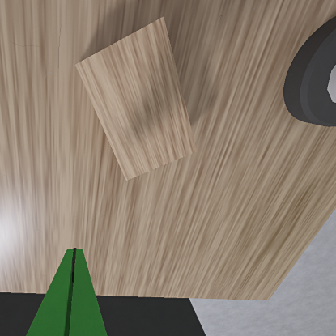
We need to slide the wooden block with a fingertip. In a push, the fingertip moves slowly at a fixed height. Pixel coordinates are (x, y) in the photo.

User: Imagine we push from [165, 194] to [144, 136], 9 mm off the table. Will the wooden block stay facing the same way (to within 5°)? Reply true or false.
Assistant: true
